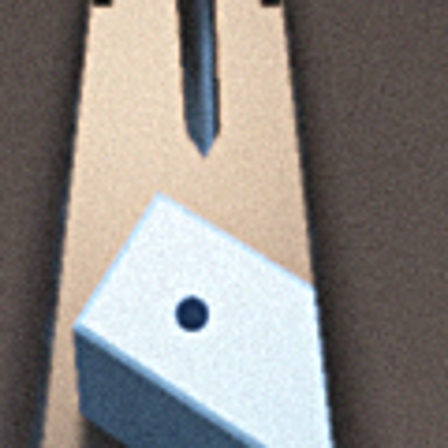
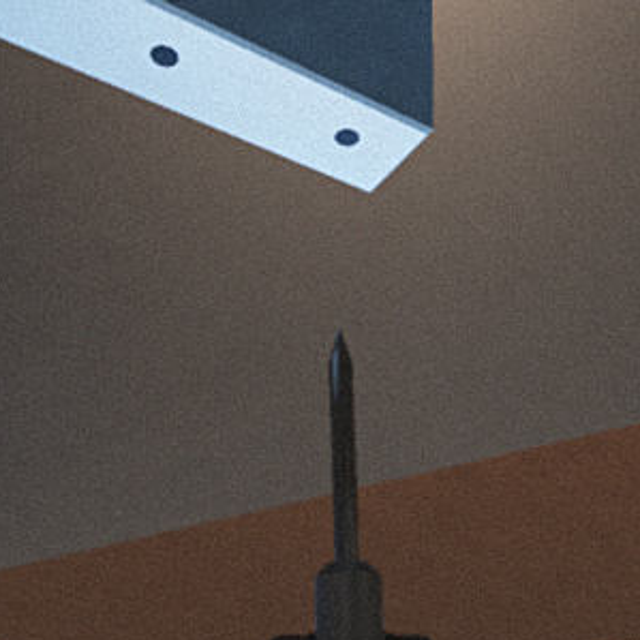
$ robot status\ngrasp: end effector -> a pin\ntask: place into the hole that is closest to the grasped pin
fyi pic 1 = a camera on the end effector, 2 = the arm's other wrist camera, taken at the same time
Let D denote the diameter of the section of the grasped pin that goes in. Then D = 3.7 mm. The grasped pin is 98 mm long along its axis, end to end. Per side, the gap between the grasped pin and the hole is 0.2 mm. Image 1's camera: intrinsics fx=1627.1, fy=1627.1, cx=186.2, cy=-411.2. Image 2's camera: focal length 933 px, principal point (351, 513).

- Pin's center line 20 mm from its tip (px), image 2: (343, 454)
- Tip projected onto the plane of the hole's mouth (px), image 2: (344, 157)
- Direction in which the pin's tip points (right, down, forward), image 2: [-0.04, -0.98, 0.20]
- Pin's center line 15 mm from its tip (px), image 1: (199, 73)
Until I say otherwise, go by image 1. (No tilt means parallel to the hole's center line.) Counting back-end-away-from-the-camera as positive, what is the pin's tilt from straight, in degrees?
6 degrees
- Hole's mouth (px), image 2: (347, 137)
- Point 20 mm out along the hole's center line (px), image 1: (196, 248)
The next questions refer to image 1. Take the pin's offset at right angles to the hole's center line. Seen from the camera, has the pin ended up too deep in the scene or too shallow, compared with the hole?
Too deep
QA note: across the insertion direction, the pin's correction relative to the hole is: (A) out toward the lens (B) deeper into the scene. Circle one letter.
A
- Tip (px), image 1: (204, 155)
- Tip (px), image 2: (339, 330)
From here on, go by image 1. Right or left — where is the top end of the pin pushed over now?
It is pushed over to the left.
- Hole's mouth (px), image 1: (192, 313)
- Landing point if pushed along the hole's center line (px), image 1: (195, 272)
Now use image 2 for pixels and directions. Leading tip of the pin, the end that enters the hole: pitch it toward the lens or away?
Away
